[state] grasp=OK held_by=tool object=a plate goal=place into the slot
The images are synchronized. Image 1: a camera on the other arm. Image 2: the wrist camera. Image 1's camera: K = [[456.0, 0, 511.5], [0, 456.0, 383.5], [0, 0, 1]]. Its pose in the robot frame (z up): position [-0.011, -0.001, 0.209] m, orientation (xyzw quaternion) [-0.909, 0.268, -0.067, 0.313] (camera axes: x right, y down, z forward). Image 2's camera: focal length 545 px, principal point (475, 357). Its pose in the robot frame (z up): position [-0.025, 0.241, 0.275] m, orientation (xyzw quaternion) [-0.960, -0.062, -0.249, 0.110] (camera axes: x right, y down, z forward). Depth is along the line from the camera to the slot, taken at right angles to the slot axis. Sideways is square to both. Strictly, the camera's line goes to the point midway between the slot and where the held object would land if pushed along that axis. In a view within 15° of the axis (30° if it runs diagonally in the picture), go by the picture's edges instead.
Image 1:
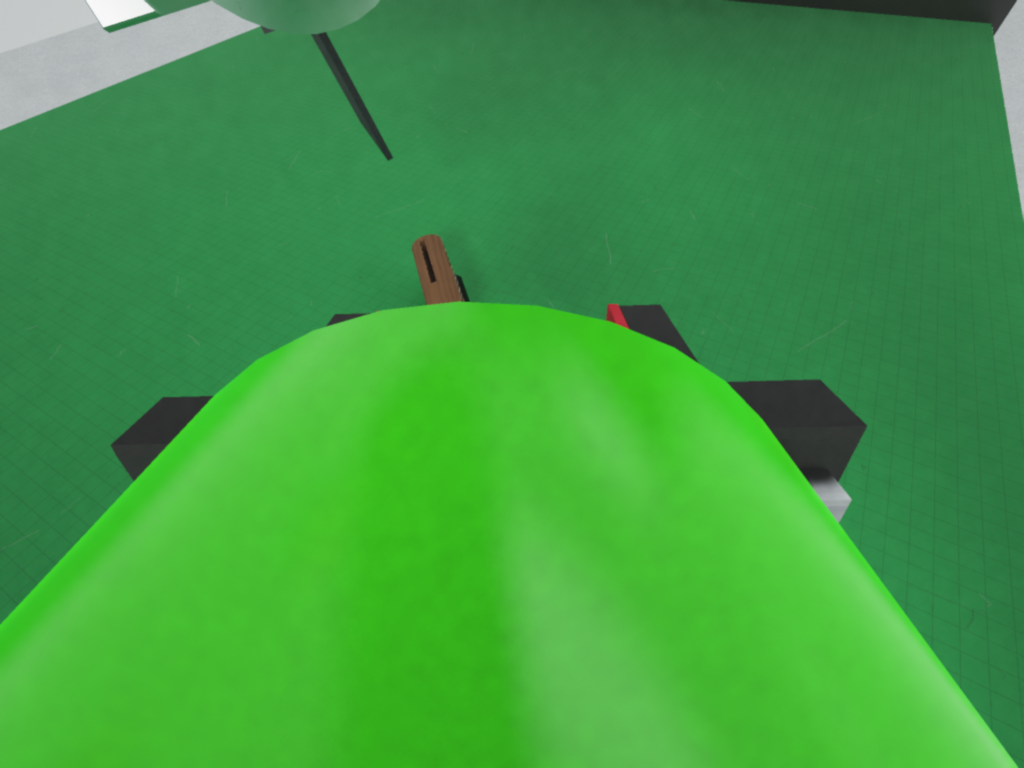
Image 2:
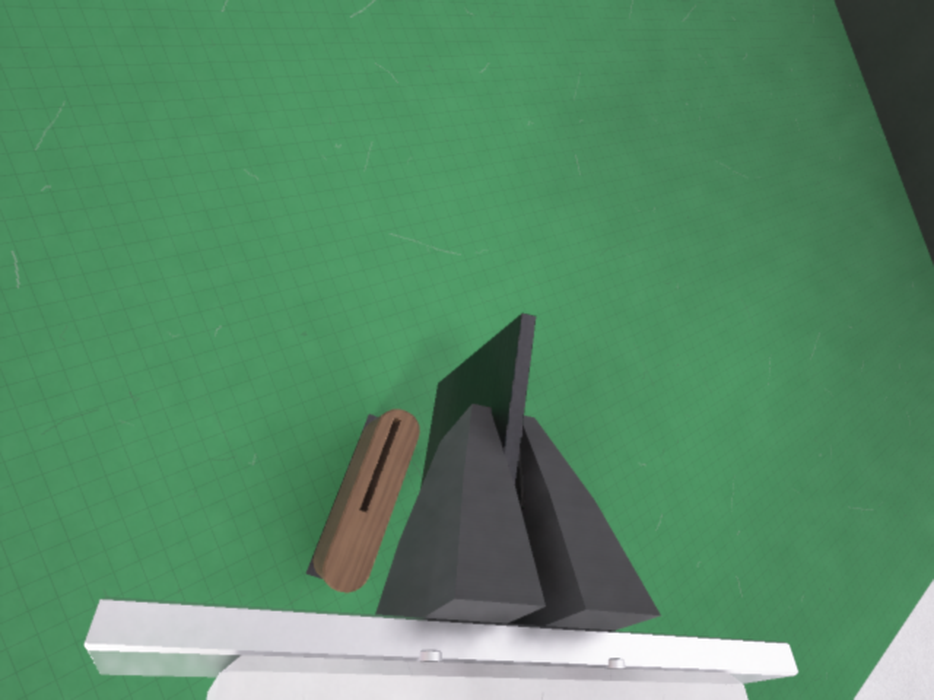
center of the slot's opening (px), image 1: (427, 260)
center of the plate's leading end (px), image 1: (376, 139)
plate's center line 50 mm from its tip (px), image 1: (319, 36)
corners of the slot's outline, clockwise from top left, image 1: (419, 241), (423, 239), (436, 281), (431, 282)
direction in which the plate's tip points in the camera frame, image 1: [0.25, 0.46, 0.85]
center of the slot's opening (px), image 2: (381, 463)
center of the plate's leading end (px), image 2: (431, 448)
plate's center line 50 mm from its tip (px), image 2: (463, 440)
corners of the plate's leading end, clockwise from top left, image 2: (437, 383), (445, 384), (424, 518), (415, 516)
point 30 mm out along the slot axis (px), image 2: (395, 459)
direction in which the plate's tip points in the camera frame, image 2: [-0.25, 0.20, 0.95]
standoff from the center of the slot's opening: 83.1 mm
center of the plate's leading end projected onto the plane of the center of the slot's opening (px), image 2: (381, 463)
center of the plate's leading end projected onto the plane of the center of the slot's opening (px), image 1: (427, 260)

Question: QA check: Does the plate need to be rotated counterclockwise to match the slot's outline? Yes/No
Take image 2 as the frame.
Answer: No

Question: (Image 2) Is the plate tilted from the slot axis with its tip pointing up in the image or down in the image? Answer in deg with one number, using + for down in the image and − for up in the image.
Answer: -3

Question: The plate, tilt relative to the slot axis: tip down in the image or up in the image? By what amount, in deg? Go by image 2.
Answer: up, 3°

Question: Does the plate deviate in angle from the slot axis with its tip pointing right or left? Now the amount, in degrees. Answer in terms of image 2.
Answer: right, 7°
